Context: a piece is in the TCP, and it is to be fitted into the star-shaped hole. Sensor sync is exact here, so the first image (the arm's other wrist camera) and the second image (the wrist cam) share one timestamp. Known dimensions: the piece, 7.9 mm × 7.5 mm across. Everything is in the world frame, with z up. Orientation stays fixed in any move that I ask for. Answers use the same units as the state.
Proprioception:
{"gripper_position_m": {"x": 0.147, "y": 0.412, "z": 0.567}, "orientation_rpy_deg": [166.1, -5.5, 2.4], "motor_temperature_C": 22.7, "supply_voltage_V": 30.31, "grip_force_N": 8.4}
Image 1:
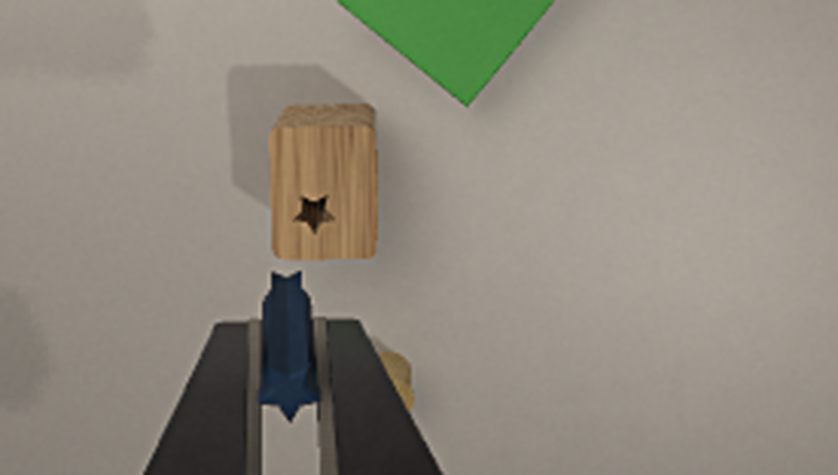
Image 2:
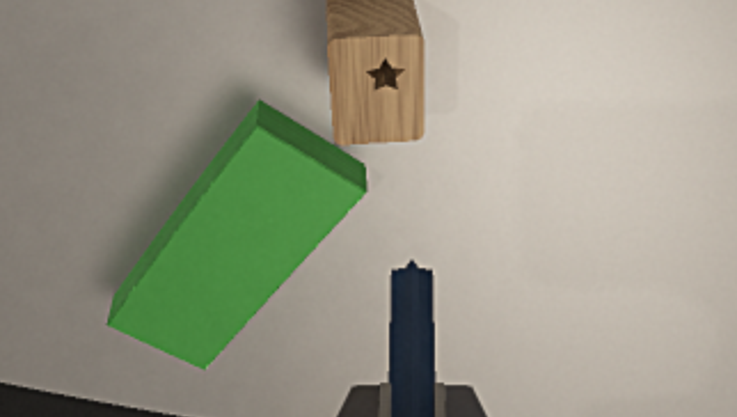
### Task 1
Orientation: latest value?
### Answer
[166.1, -5.5, 2.4]
